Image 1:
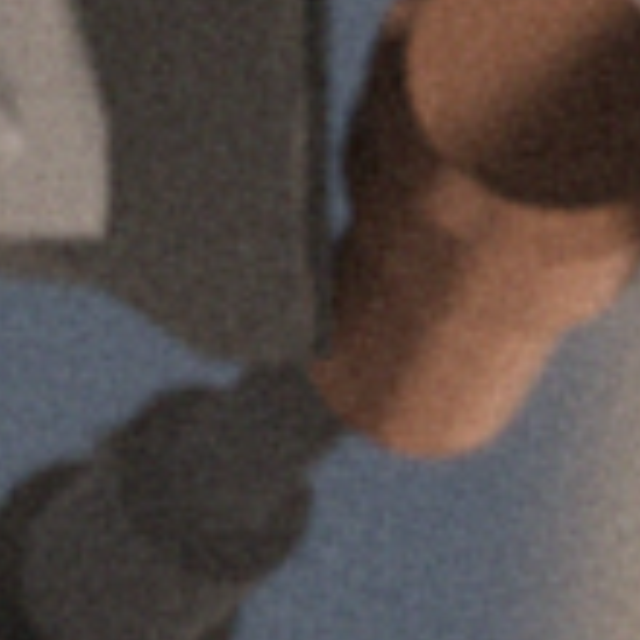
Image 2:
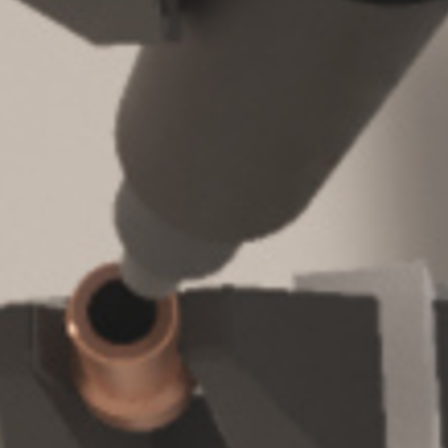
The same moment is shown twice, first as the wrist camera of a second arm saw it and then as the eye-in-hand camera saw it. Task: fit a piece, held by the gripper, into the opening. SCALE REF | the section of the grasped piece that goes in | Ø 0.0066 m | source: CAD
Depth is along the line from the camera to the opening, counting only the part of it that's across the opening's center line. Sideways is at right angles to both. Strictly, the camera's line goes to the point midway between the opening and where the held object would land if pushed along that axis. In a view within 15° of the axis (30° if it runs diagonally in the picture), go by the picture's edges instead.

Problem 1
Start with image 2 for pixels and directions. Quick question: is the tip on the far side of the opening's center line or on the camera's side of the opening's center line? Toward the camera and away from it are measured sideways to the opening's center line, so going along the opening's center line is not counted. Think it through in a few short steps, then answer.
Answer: Image 2: tip at (152, 267), opening at (122, 311)
Image 1: tip at (315, 382), opening at (416, 352)
Let g be the gap along the axis, d the offset away from image 2's camera, and s the offset to the right in image 2
s ≈ 3.9 mm
In image 2 it looks 3.5 mm out along the axis: 0.31 g + 0.95 d - 0.03 s = 3.5
In image 1 it looks 3.8 mm out along the axis: 0.49 g - 0.85 d + 0.2 s = 3.8
Solving: g = 8.2 mm, d = 1.1 mm
Answer: far side
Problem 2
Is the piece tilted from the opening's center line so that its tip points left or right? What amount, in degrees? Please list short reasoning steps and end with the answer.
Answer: Tip at (152, 267)
50 mm back along its center line: (275, 42)
If it were straight, that would be at (109, 37)
The difference has a component of 161.6 px right
At about 13.95 px/mm, that's 161.6 / 13.95 = 11.6 mm
Its back end leans asin(11.6 / 50) = 13° that way, so its tip points left
Answer: 13° left
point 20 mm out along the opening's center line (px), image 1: (340, 509)
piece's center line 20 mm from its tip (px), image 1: (179, 518)
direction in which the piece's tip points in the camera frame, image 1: [0.42, -0.21, -0.88]
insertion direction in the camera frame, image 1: [0.19, -0.22, -0.96]
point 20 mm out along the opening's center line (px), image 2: (105, 245)
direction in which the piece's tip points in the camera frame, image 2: [-0.26, 0.22, 0.94]
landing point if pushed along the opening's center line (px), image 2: (157, 293)
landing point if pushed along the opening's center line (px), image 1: (345, 311)
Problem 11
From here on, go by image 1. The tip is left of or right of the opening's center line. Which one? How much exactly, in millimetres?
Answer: 4.1 mm left
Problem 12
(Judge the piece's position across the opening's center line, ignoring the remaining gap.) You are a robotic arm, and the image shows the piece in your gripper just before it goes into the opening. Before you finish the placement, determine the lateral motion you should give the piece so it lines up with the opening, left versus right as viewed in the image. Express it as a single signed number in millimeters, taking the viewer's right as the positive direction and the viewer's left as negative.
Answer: +4.1 mm
